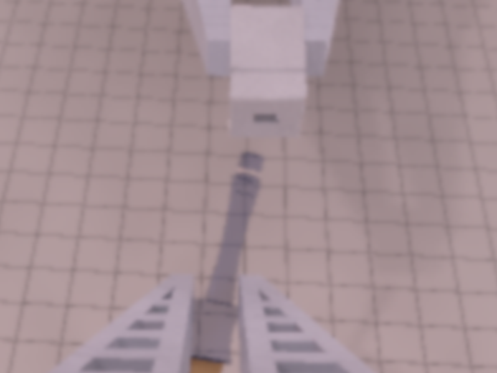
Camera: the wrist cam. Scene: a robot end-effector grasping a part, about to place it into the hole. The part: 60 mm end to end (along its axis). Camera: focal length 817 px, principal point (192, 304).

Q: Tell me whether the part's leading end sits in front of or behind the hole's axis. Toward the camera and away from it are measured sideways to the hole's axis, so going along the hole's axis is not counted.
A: behind
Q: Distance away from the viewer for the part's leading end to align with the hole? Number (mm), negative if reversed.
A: -7
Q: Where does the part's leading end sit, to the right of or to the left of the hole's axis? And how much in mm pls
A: 3 mm left
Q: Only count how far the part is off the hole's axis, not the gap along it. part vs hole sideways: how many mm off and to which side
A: 3 mm, left
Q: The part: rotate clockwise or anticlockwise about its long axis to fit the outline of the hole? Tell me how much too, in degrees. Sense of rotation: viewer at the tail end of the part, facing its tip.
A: Hard to tell from this view: probably between 5° anticlockwise and 52° anticlockwise. I'd look again from closer, or from another side.
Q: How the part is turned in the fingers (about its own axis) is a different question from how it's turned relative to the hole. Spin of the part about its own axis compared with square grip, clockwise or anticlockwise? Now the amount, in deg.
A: Unclear from this view: somewhere between 36° clockwise and 11° anticlockwise. A closer look or another angle would help.
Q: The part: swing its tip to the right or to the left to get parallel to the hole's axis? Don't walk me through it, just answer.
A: left
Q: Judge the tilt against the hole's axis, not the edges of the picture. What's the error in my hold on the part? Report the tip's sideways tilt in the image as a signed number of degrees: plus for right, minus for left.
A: 13°
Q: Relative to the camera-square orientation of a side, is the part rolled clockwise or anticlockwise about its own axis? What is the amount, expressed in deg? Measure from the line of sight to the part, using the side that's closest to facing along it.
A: Hard to tell from this view: probably between 54° clockwise and 8° clockwise. I'd look again from closer, or from another side.
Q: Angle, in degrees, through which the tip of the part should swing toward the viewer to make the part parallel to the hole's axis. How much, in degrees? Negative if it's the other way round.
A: -27
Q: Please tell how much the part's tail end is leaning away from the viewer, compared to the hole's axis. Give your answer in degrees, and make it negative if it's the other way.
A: 27
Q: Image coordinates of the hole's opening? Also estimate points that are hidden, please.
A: (266, 119)
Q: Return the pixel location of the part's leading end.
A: (252, 154)
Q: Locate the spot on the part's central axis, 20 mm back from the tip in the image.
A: (230, 249)
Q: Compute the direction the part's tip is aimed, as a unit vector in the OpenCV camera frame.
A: [0.22, -0.97, -0.08]
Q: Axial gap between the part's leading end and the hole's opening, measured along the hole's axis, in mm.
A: 4 mm
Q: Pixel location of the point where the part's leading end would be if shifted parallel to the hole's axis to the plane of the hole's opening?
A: (252, 139)
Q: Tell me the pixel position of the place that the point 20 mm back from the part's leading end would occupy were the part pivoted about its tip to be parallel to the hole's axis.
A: (252, 240)
